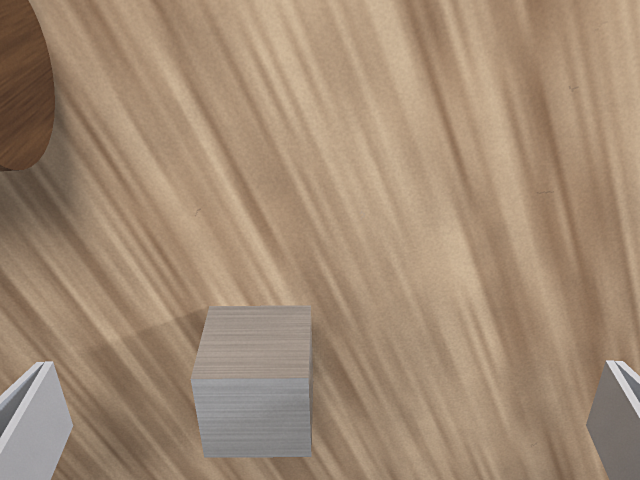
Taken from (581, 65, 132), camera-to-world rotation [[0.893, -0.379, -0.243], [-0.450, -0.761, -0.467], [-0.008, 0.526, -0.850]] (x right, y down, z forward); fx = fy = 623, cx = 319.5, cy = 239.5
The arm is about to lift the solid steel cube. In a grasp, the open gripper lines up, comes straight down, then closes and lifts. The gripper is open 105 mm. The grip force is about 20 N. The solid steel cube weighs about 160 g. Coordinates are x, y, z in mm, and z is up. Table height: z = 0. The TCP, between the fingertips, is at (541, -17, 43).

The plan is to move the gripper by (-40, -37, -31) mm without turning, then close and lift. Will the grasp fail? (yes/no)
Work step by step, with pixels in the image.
Open fingertips: (75, 443) and (446, 443)
Their height above the table: 12 mm
Way in: clear.
Between the pads: nothing. They close 3 mm to the side of it.
Answer: yes
